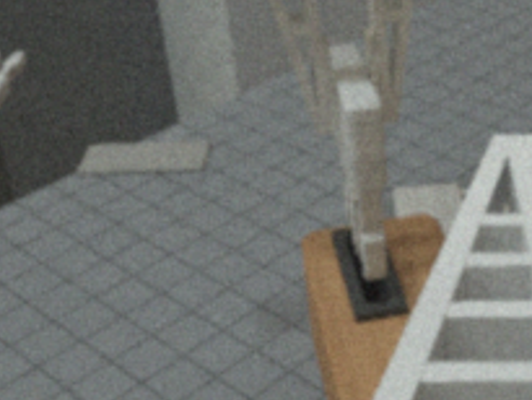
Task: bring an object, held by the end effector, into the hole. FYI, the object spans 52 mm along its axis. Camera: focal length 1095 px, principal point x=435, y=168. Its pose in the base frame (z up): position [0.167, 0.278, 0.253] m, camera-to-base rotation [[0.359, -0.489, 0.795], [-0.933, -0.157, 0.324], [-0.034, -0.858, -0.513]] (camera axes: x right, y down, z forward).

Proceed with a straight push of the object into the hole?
Yes. It's lined up and straight, so push it straight in.

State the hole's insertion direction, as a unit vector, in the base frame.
[0.00, 0.00, -1.00]

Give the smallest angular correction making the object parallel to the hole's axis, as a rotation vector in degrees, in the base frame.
[0, 0, 0]

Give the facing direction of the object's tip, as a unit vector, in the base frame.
[0.00, 0.00, -1.00]

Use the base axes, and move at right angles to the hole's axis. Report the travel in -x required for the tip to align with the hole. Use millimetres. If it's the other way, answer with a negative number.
-0.4

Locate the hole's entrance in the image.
x=367, y=266

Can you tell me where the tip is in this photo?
x=366, y=247

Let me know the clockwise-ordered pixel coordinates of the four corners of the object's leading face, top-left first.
x=346, y=220, x=367, y=216, x=387, y=276, x=365, y=279

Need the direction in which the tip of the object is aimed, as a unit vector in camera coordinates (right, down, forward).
[0.04, 0.86, 0.51]

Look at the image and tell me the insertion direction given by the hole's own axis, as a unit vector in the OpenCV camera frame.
[0.03, 0.86, 0.51]

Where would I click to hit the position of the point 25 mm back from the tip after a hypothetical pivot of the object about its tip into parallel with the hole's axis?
x=359, y=166

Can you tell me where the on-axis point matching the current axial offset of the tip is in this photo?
x=365, y=246

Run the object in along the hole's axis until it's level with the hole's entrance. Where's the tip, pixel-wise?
x=368, y=267
